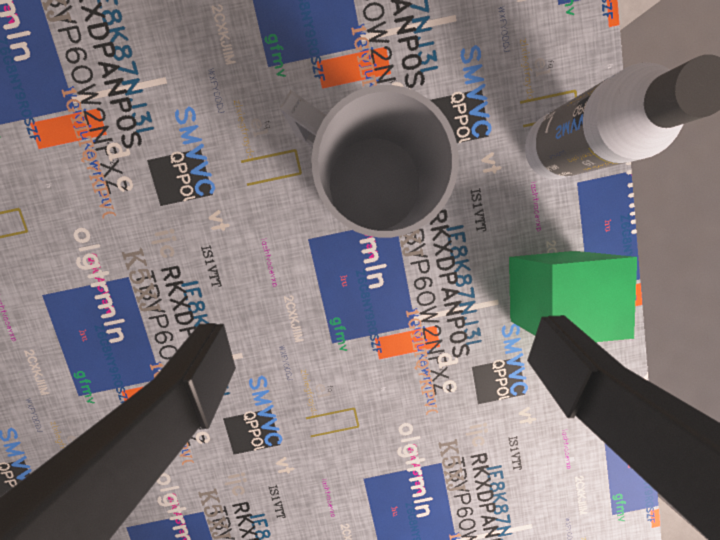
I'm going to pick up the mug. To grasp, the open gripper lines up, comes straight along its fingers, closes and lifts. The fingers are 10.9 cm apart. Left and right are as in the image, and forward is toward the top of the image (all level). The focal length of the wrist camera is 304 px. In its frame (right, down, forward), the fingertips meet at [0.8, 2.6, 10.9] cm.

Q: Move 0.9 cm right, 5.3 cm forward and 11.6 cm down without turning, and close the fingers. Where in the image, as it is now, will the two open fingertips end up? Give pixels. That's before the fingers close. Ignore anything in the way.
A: [304, 212] and [457, 210]

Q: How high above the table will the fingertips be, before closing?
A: 3.7 cm

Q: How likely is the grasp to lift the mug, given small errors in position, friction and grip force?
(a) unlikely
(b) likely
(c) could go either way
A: b

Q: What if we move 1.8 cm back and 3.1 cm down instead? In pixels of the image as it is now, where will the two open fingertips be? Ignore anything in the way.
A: [259, 358] and [491, 352]

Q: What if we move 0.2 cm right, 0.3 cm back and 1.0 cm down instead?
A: [248, 344] and [523, 337]

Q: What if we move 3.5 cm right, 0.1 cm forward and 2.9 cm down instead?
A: [333, 318] and [571, 313]

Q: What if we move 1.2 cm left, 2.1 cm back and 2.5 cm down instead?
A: [229, 370] and [471, 364]

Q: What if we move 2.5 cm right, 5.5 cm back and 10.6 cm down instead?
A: [328, 362] and [476, 358]

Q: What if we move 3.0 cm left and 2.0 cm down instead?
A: [176, 328] and [435, 322]

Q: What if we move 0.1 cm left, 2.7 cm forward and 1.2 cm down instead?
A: [237, 267] and [517, 262]
